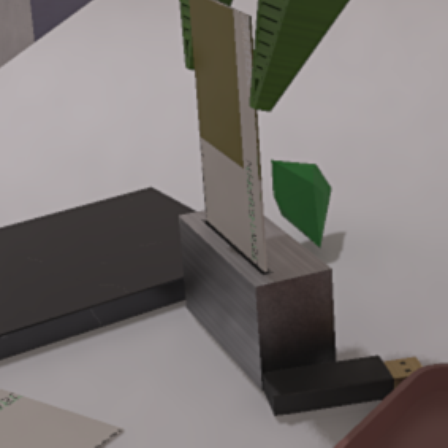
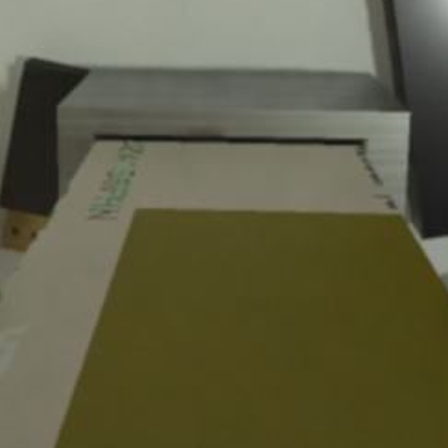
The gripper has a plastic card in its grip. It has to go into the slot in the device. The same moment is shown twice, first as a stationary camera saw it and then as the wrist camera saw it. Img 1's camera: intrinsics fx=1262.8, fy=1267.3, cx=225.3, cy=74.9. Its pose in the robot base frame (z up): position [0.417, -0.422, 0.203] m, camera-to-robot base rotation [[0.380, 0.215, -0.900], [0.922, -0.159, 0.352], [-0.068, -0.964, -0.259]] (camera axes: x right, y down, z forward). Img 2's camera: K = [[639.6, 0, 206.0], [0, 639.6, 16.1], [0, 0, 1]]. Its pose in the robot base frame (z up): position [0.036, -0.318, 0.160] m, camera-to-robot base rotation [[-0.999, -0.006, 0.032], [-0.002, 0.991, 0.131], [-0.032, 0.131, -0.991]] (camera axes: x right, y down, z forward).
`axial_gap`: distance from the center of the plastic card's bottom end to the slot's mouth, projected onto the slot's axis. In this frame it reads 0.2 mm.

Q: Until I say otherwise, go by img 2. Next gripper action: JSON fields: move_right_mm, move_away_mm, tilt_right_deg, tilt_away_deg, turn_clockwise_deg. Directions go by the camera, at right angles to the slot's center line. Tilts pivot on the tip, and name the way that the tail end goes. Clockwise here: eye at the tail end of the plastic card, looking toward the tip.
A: {"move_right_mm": 0.1, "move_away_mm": 0.1, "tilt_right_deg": 0, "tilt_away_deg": 0, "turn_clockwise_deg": 0}
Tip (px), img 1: (234, 244)
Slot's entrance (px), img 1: (235, 244)
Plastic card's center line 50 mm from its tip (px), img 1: (225, 106)
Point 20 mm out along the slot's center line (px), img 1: (231, 190)
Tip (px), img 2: (227, 145)
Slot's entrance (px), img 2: (228, 145)
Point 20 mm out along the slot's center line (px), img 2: (228, 182)
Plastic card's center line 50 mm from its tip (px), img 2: (226, 273)
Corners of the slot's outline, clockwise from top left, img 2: (93, 136), (364, 141), (363, 153), (94, 148)
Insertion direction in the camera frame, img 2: [0.03, -0.13, 0.99]
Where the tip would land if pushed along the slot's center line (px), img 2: (227, 144)
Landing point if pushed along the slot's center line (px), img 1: (234, 244)
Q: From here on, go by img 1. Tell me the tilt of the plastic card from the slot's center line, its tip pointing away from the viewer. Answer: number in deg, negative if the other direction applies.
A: 0
